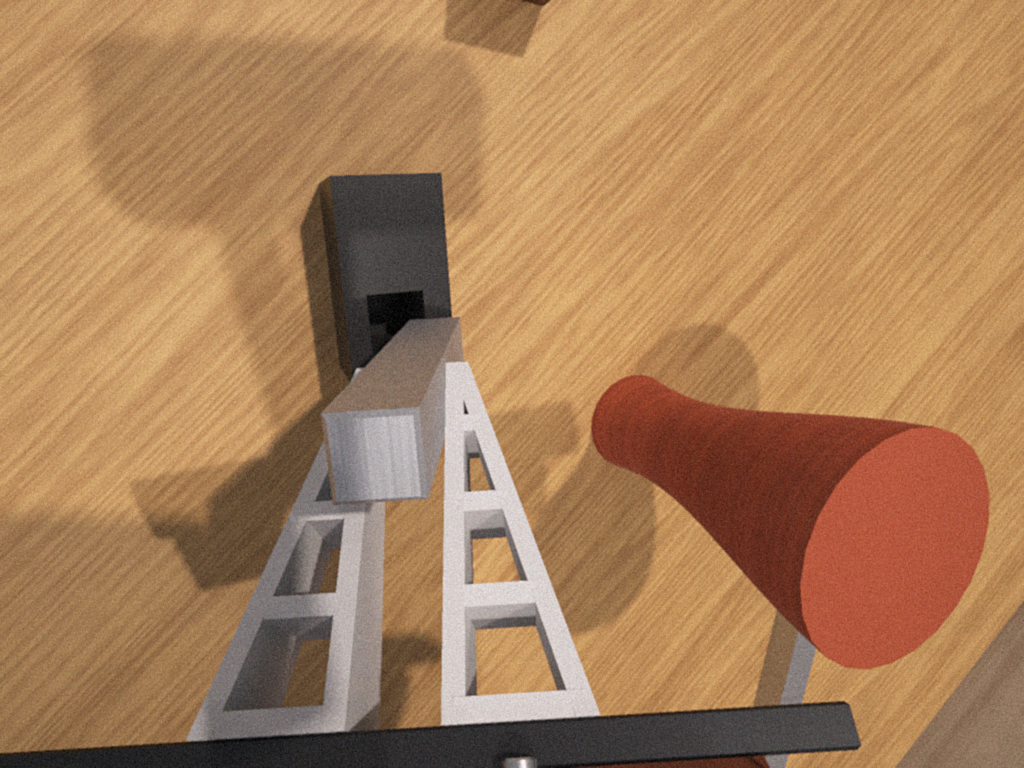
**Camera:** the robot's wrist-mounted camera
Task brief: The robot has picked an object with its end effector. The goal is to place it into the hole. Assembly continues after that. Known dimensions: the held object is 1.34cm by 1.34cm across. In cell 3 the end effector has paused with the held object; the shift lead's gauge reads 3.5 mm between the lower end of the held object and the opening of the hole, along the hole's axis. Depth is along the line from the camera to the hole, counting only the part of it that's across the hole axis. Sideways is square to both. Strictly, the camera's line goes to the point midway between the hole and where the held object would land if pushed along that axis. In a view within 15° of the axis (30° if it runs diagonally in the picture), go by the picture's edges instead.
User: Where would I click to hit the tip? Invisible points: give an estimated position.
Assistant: (437, 342)
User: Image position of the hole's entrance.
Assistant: (397, 320)
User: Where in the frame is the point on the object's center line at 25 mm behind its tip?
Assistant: (427, 361)
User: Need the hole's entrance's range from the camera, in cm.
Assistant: 17.7 cm
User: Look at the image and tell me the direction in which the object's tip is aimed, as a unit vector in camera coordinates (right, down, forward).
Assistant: [-0.01, -0.23, 0.97]
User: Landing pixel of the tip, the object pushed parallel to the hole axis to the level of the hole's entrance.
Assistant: (434, 340)
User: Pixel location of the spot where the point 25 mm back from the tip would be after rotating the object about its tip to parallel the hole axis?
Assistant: (465, 358)
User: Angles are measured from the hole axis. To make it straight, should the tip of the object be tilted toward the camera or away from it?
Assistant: The tip should be tilted 17° toward the camera.
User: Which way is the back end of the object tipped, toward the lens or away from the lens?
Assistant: Toward the lens
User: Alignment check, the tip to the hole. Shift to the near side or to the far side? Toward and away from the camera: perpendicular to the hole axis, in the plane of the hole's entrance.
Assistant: Near side
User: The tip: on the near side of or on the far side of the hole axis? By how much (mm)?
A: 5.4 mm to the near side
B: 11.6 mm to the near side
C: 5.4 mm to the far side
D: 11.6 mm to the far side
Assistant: D
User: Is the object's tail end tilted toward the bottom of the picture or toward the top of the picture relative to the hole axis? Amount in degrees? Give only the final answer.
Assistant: 12 degrees down
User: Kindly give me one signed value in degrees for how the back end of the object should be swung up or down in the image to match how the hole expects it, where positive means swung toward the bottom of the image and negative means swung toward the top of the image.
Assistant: -12°
